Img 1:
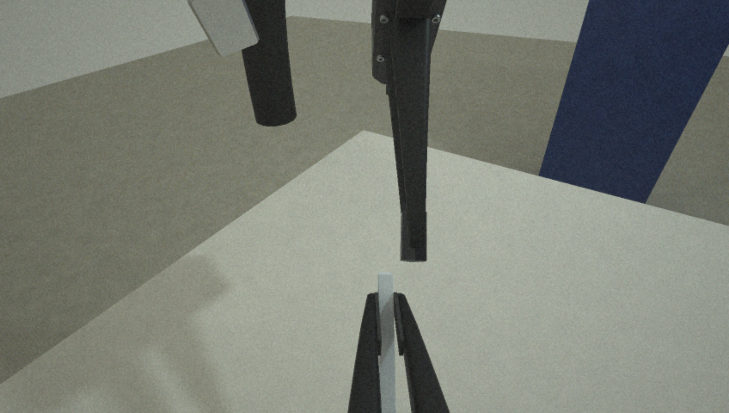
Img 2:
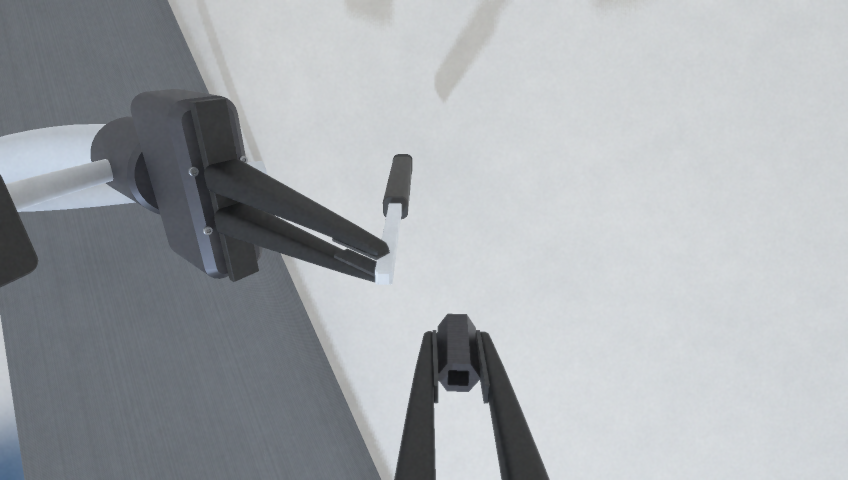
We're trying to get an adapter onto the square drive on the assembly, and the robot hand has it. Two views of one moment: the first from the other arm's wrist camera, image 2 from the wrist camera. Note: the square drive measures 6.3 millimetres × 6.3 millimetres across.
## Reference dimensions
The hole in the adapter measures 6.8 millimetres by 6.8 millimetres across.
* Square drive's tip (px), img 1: (384, 272)
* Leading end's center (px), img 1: (413, 261)
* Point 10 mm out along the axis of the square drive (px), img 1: (384, 248)
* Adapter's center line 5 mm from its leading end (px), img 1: (413, 251)
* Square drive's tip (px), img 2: (383, 278)
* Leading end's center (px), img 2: (456, 326)
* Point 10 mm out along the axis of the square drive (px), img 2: (381, 293)
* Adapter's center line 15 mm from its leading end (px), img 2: (457, 355)
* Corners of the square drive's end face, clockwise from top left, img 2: (376, 272), (390, 272), (390, 284), (376, 284)
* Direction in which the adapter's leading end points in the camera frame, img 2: [0.06, -0.47, 0.88]
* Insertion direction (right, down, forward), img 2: [0.02, -0.43, 0.90]
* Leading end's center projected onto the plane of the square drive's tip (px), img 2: (455, 314)
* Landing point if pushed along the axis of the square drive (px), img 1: (413, 275)

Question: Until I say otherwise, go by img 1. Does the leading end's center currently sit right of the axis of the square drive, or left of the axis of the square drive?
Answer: Right

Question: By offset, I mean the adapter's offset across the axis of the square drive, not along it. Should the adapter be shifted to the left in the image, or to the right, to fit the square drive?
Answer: It should be shifted to the left.

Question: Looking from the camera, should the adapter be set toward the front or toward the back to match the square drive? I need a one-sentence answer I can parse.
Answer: It should be set toward the front.

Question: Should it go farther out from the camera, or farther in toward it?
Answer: Farther in toward the camera, 29 mm.

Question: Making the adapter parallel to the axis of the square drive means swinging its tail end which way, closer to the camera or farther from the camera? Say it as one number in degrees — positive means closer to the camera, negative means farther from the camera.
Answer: -2

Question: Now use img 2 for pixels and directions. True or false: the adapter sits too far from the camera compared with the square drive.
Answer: True
